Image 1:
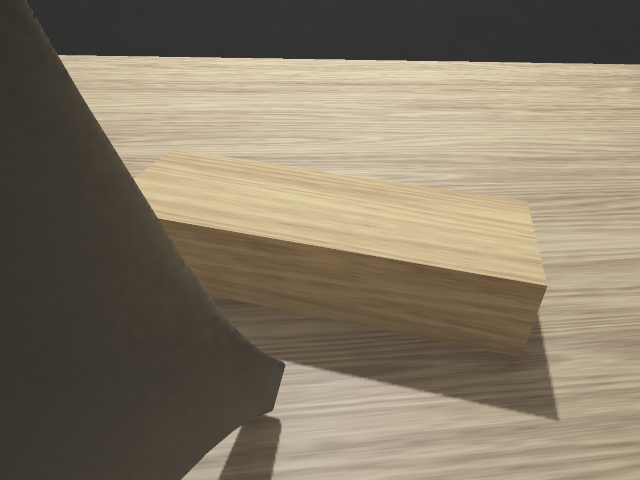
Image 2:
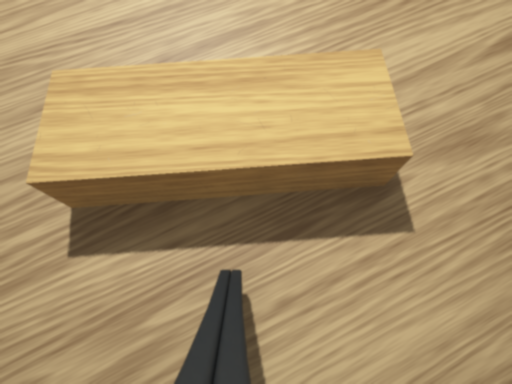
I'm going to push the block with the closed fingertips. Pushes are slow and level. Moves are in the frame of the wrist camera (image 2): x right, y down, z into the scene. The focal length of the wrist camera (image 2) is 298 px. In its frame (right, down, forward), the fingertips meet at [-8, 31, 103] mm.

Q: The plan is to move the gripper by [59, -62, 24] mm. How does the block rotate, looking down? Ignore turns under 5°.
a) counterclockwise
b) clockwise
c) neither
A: a

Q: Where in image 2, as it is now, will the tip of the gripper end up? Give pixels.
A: [375, 118]
